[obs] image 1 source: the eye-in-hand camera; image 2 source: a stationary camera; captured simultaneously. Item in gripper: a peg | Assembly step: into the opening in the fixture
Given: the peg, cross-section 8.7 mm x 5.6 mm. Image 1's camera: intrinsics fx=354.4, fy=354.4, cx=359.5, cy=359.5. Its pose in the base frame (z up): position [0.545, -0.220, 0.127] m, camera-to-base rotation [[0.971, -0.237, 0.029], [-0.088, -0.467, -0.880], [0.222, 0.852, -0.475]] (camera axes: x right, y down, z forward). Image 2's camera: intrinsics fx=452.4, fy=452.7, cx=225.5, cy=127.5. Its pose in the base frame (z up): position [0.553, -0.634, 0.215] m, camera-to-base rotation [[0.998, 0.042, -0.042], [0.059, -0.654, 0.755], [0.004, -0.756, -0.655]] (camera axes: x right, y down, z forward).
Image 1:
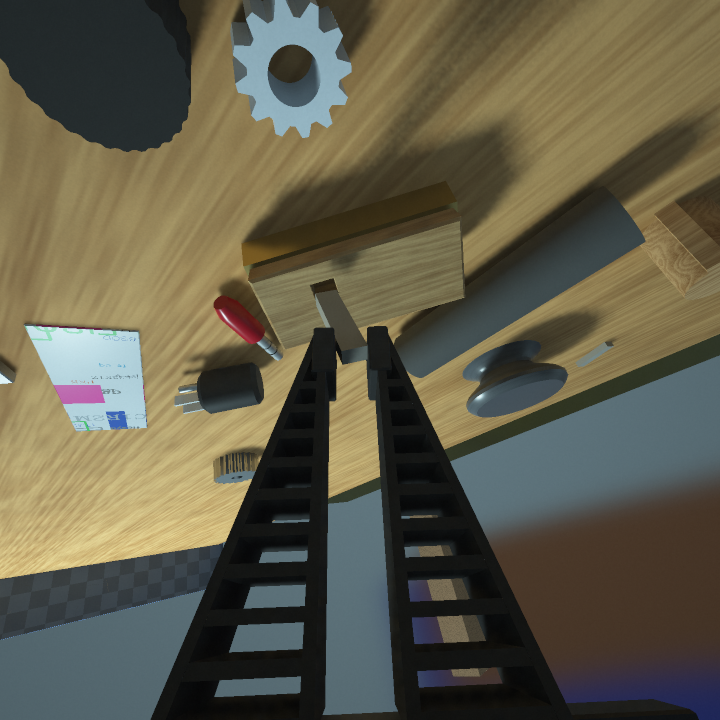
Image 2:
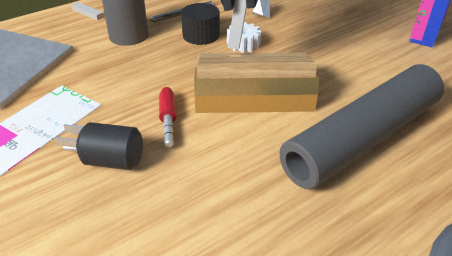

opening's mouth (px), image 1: (324, 288)
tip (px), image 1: (326, 297)
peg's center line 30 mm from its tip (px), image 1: (347, 339)
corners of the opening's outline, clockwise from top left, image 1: (310, 285), (333, 278), (338, 292), (315, 299)
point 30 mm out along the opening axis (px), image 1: (331, 331)
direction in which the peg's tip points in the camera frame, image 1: [-0.31, -0.60, 0.74]
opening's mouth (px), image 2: (233, 56)
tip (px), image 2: (233, 47)
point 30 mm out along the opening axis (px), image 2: (233, 16)
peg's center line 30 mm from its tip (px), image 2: (240, 7)
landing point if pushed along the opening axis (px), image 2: (233, 56)
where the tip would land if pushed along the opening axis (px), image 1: (324, 289)
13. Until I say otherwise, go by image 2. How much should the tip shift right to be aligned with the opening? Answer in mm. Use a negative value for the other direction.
0
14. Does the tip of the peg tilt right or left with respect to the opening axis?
left
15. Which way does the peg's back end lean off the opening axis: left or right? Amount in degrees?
right, 9.3°
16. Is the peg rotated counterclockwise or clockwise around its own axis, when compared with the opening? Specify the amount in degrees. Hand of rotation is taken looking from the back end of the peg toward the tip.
clockwise, 12.8°
